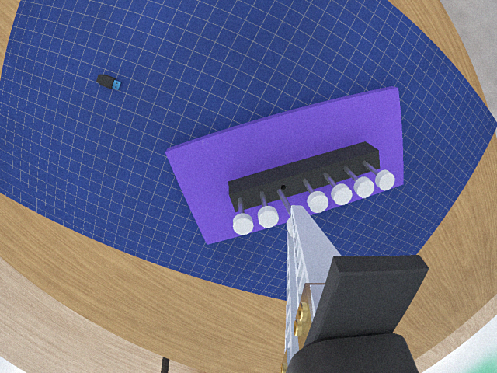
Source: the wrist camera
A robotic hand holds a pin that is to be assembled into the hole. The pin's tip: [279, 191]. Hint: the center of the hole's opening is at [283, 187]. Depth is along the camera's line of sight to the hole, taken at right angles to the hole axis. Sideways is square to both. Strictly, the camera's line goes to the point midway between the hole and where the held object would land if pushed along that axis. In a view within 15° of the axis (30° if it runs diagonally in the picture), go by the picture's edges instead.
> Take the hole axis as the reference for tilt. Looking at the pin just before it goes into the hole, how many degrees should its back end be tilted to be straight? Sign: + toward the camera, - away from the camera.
-4°
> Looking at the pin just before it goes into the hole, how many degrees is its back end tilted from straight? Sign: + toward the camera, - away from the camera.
+4°
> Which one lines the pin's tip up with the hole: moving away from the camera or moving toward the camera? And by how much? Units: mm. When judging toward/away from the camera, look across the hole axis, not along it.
2.6 mm away
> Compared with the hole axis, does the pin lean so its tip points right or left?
left
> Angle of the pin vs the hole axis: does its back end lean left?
no
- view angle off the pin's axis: 26°
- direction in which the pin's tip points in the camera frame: [-0.11, -0.36, 0.92]
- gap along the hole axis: 8.0 mm
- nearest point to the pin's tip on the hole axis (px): [285, 191]
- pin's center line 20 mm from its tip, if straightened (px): [284, 203]
